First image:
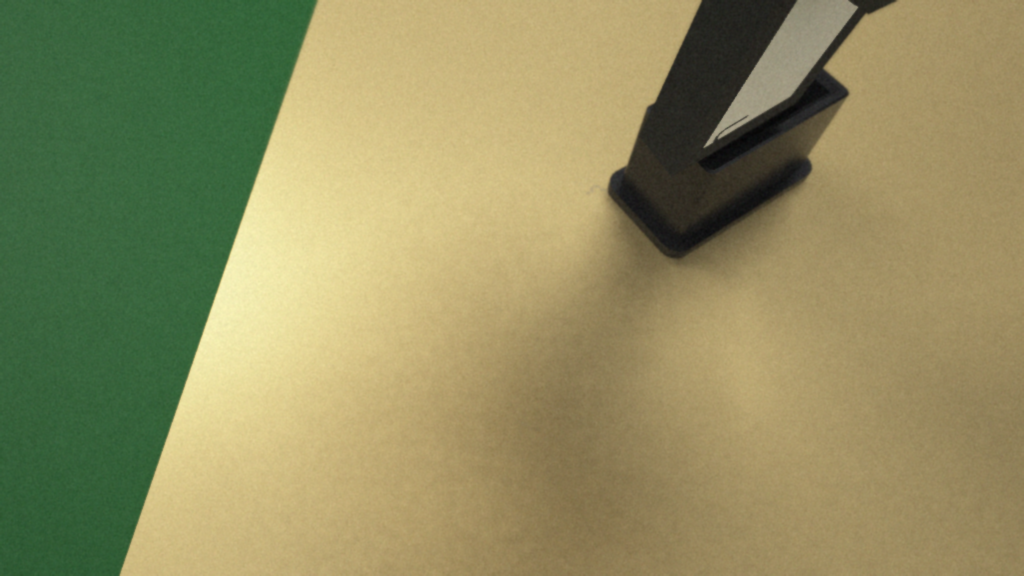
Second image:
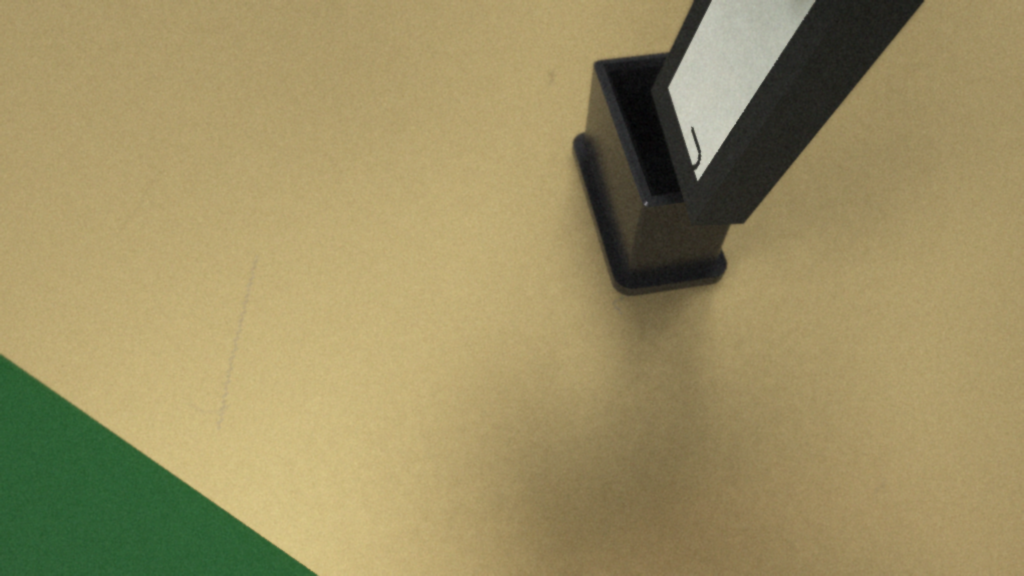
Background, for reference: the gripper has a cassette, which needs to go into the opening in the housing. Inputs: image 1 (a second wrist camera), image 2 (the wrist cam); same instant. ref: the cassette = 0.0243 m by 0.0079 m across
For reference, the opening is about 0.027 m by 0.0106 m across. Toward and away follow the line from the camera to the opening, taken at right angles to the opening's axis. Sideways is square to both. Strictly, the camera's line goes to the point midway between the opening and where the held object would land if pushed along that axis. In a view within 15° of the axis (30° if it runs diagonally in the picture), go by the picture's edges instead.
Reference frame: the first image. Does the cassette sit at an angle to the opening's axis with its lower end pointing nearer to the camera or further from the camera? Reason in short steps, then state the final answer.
If it were straight, the cassette would be seen about 46° from end-on
It's seen about 37° from end-on
Its back end leans 46 - 37 = 9° nearer to the camera, so its lower end points further from the camera
So: further
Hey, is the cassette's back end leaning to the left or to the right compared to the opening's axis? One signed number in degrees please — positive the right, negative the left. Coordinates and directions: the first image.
4
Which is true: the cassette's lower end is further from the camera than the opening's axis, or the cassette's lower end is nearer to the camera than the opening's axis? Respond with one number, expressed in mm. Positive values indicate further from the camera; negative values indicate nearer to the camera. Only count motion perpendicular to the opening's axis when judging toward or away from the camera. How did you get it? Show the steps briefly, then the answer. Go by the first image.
The first image: lower end at (718, 119), opening at (751, 98)
The second image: lower end at (695, 154), opening at (664, 120)
Let g be the gap along the axis, d the offset away from the first image's camera, and s the offset to the right in the first image
s ≈ -3.0 mm
In the first image it looks -4.5 mm out along the axis: 0.75 g + 0.66 d + 0.01 s = -4.5
In the second image it looks 5.4 mm across the axis (right is positive): -0.8 d + 0.6 s = 5.4
Solving: g = 2.0 mm, d = -9.0 mm
So: -9.0
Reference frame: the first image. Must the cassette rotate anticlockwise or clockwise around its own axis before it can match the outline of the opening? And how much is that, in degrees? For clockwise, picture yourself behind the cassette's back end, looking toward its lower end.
1° anticlockwise
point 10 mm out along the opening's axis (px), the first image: (776, 49)
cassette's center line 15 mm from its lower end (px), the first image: (757, 57)
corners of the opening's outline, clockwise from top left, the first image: (665, 110), (785, 47), (832, 87), (712, 156)
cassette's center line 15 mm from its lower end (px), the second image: (739, 81)
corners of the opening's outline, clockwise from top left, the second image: (609, 67), (672, 59), (726, 181), (656, 191)
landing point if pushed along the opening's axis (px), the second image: (692, 164)
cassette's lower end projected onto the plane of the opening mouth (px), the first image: (714, 128)
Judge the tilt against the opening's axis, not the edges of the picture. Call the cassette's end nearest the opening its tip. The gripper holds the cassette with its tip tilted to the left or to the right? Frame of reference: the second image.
The tip is tilted to the left.
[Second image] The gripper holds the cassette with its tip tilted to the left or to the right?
The tip is tilted to the left.
